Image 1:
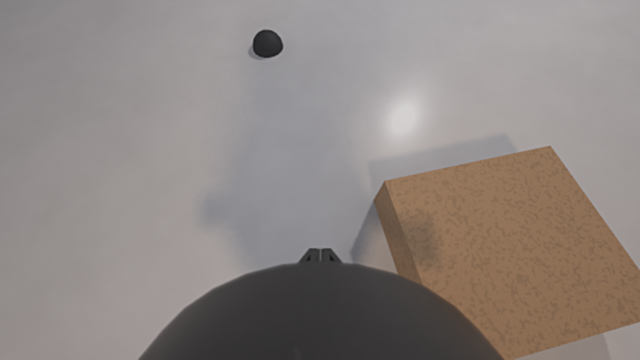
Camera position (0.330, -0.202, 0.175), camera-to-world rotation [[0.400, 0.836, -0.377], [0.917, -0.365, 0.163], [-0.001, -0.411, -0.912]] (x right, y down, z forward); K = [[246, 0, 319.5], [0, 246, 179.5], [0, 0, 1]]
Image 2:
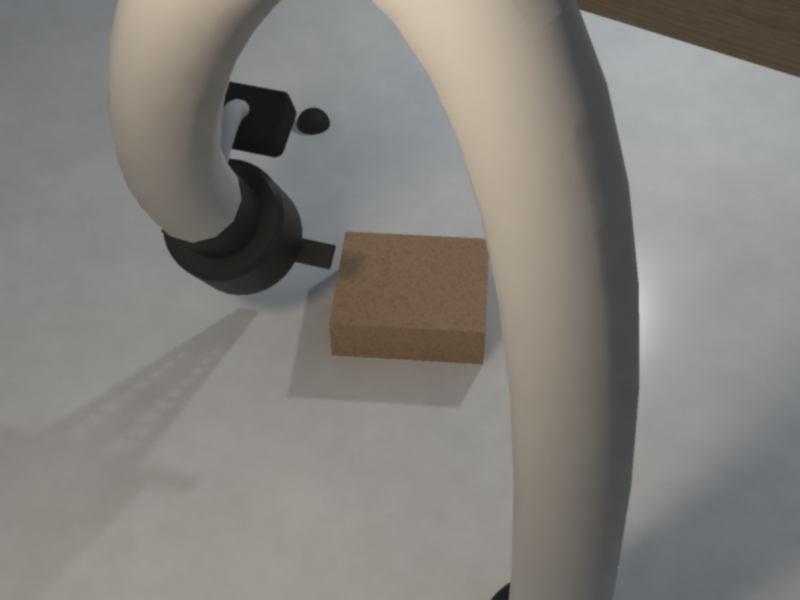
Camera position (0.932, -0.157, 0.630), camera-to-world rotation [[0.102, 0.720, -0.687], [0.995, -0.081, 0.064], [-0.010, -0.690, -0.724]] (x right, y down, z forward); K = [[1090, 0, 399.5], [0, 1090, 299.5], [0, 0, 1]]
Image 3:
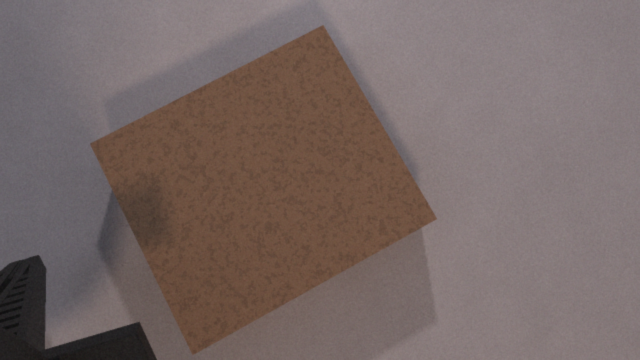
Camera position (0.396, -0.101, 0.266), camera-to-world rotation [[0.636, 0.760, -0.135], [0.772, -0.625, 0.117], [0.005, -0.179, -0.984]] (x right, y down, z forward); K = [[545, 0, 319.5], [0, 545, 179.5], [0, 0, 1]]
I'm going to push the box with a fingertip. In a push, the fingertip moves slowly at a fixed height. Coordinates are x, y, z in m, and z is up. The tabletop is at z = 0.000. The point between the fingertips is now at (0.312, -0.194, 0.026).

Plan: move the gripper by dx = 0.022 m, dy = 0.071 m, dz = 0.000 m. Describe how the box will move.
It slides along with almost no turn.

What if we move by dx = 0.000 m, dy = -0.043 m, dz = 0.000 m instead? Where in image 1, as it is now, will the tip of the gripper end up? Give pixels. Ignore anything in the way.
(248, 286)

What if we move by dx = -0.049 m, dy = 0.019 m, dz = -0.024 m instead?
(317, 186)
